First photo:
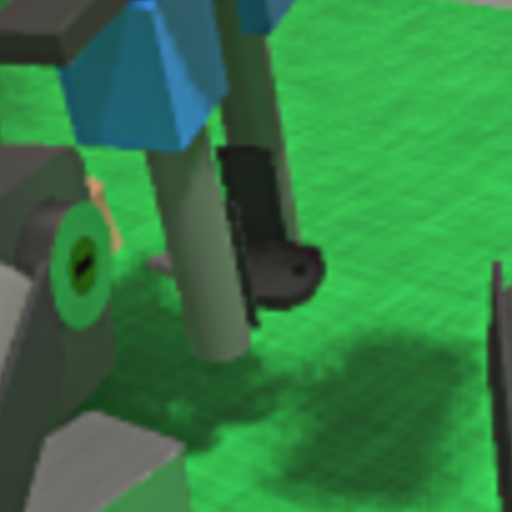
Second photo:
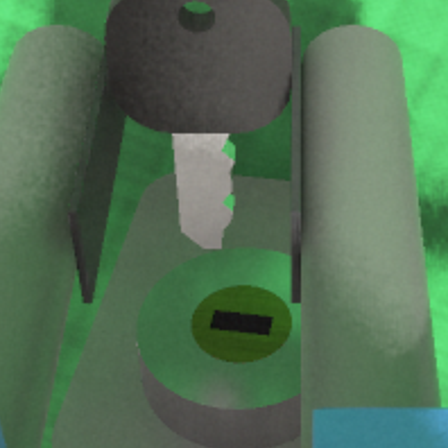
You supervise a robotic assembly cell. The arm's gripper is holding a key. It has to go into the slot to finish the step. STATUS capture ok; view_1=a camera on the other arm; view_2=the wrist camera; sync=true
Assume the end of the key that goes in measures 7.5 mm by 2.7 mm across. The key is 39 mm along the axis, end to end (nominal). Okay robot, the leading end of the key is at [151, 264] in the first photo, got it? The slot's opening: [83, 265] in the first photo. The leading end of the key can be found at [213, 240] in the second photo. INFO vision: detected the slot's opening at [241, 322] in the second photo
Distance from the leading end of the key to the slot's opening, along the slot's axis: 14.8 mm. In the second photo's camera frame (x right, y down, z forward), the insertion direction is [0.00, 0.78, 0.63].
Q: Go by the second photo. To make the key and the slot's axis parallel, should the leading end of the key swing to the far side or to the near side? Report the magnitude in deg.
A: 0°

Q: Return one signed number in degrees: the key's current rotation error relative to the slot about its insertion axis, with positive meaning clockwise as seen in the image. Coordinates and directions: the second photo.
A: -9
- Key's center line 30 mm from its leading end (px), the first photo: [278, 275]
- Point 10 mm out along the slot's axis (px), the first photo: [124, 268]
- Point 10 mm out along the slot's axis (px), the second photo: [239, 270]
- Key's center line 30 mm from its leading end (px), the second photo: [200, 46]
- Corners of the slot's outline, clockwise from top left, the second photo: [214, 310], [273, 317], [269, 336], [209, 328]
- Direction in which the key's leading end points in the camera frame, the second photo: [0.00, 0.78, 0.63]
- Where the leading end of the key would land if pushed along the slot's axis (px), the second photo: [218, 319]
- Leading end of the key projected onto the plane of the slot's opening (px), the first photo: [90, 259]
